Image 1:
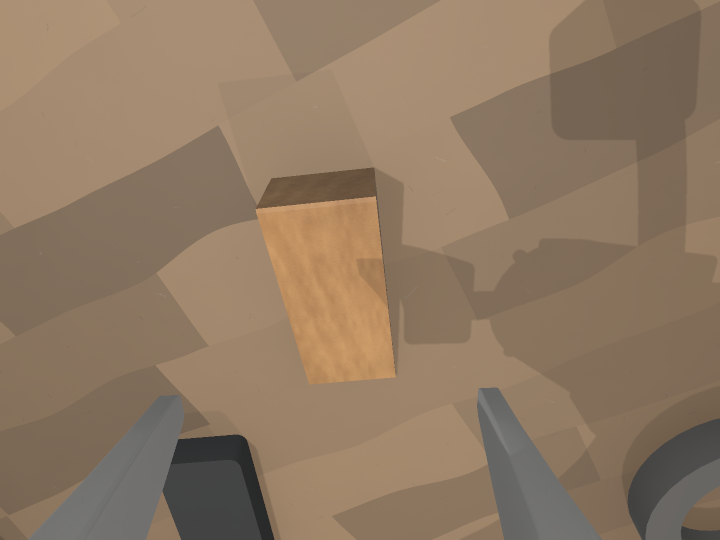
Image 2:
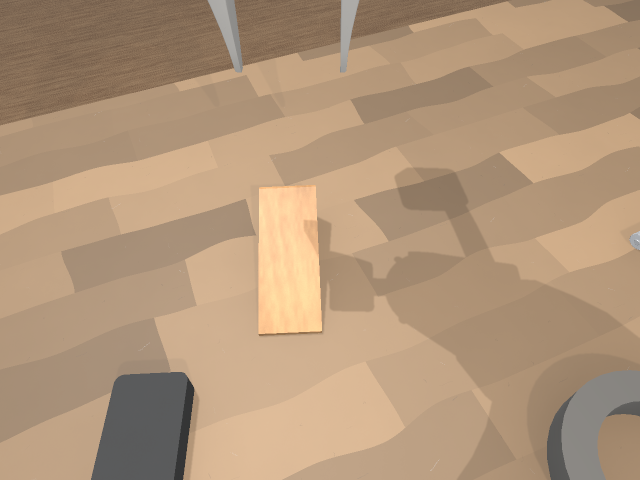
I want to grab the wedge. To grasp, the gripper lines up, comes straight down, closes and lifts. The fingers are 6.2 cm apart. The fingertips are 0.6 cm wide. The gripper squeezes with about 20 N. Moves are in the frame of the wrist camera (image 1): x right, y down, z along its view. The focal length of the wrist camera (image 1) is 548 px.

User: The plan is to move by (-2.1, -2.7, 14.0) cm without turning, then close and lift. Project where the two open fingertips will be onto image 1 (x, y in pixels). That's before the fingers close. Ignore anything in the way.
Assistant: (234, 273) and (367, 269)

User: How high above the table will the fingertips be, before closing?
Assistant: 1.1 cm

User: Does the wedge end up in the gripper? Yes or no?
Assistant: No
